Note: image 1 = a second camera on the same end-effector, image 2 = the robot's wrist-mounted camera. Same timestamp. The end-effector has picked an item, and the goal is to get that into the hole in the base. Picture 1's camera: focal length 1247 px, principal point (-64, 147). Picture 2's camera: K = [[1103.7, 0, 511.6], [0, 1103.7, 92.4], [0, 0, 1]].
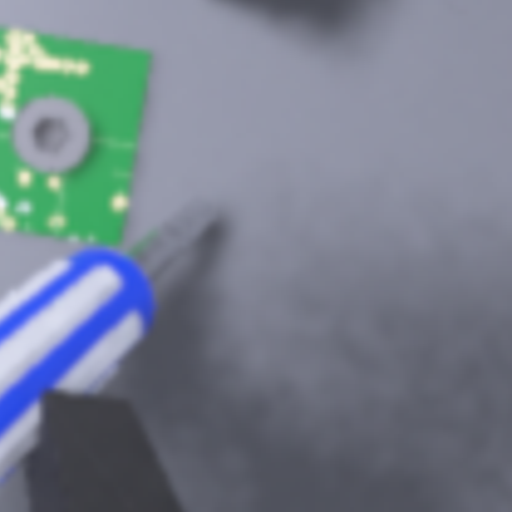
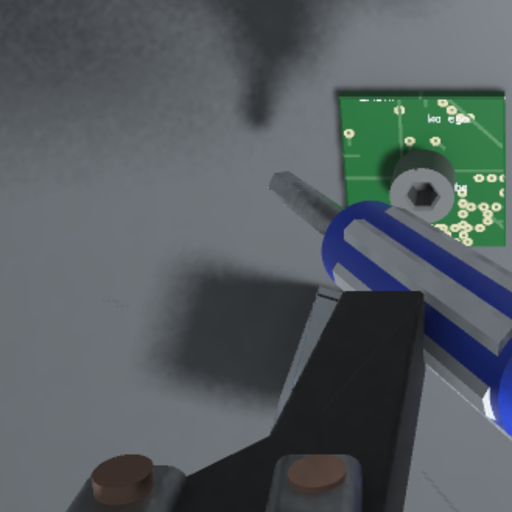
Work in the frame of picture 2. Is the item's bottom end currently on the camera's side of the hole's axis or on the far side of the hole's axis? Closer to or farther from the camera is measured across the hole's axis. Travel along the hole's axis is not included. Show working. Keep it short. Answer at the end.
Leading end at (281, 183), hole at (421, 196)
Gap along the axis ≈ 9.5 mm
Pushed straight in, it lands at (291, 158)
Its miss has a component of 7.0 px towards the camera
Scale that way ≈ 4.52 px/mm
Offset = 7.0 / 4.52 = 1.5 mm
So: camera's side
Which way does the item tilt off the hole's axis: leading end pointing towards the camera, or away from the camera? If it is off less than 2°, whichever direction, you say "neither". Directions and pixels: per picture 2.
away
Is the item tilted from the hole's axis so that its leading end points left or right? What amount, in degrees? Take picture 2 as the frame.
left, 22°
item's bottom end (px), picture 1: (201, 212)
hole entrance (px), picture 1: (51, 134)
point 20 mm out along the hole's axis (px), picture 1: (68, 138)
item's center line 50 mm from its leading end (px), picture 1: (84, 315)
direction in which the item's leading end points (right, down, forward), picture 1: [0.47, -0.21, 0.85]
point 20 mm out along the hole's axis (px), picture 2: (413, 255)
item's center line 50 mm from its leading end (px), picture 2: (382, 257)
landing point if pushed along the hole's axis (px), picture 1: (187, 207)
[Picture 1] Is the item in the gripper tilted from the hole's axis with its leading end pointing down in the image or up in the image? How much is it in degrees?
up, 10°
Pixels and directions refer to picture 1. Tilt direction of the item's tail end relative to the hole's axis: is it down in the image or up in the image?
down
